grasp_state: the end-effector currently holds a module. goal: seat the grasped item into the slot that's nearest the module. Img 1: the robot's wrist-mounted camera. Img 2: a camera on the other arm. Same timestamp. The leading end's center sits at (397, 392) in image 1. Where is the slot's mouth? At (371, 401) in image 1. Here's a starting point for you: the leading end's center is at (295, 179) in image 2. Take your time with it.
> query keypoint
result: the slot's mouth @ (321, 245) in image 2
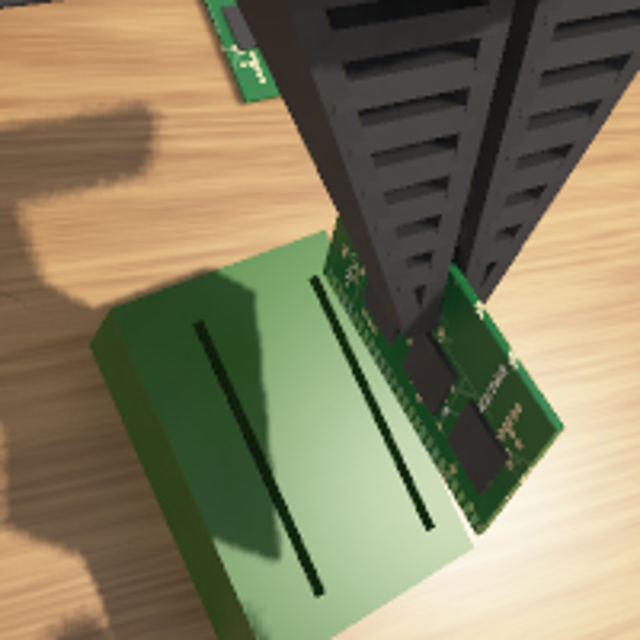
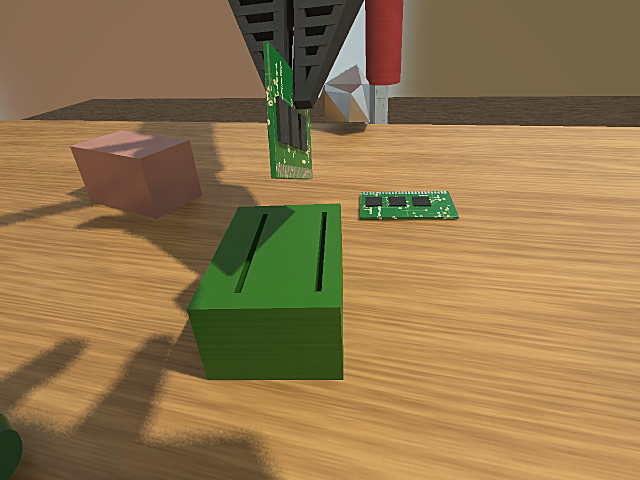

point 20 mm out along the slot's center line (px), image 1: (415, 383)
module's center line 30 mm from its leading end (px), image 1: (443, 287)
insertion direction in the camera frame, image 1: [-0.41, 0.28, 0.87]
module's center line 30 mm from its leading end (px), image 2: (291, 85)
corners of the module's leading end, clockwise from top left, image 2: (271, 178), (277, 178), (312, 179), (308, 179)
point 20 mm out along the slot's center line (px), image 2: (318, 195)
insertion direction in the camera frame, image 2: [0.06, 0.86, 0.51]
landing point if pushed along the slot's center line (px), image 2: (302, 245)
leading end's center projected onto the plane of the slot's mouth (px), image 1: (340, 415)

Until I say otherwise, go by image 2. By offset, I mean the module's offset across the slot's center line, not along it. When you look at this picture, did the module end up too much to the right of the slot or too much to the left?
left

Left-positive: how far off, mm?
7 mm

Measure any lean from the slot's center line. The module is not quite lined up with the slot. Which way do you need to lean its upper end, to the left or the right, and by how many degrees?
To the left, 2°

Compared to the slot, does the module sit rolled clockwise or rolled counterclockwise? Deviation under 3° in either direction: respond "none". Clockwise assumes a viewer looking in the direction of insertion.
clockwise

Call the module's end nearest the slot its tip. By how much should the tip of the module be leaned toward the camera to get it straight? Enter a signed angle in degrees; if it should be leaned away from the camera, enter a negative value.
-22°

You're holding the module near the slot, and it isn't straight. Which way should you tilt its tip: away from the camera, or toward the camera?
away

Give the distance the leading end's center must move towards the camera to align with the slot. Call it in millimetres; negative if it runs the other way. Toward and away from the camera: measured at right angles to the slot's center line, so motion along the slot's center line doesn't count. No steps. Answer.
1

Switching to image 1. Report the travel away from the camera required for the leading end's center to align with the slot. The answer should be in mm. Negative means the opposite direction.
7
